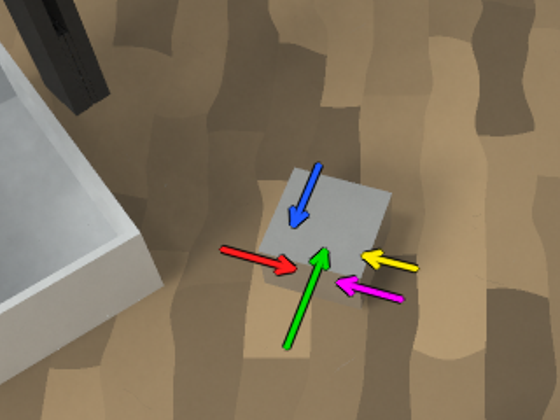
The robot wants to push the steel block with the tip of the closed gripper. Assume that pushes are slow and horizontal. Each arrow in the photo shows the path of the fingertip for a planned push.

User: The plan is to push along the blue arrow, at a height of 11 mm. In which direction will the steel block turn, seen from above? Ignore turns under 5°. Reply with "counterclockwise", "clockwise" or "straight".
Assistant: counterclockwise
